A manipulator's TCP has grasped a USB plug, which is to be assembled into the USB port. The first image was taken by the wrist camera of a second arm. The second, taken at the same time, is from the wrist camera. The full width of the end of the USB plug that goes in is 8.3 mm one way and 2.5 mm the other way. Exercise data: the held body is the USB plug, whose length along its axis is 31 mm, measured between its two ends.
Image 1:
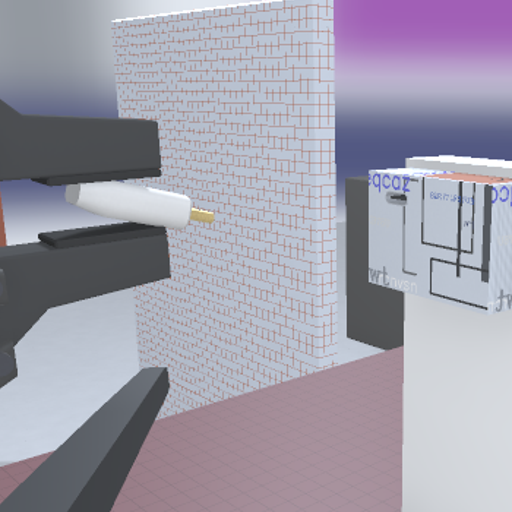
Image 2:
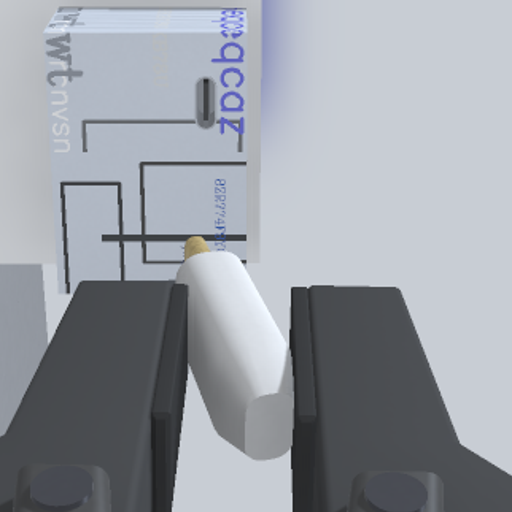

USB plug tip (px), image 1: [205, 216]
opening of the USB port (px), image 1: [396, 198]
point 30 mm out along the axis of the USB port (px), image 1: [308, 207]
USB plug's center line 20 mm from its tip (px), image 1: [123, 201]
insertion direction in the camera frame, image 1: [0.75, -0.16, 0.64]
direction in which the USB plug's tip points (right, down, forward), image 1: [0.70, 0.08, 0.71]
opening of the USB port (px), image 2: [205, 103]
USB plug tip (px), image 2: [194, 266]
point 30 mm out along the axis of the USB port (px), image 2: [200, 172]
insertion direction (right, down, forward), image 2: [-0.02, -0.33, 0.94]
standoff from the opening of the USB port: 59 mm
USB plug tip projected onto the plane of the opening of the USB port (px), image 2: [207, 102]
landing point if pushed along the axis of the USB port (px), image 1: [396, 197]
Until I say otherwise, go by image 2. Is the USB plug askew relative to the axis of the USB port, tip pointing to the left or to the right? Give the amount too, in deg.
15° left
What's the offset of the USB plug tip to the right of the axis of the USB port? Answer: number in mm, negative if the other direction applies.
0
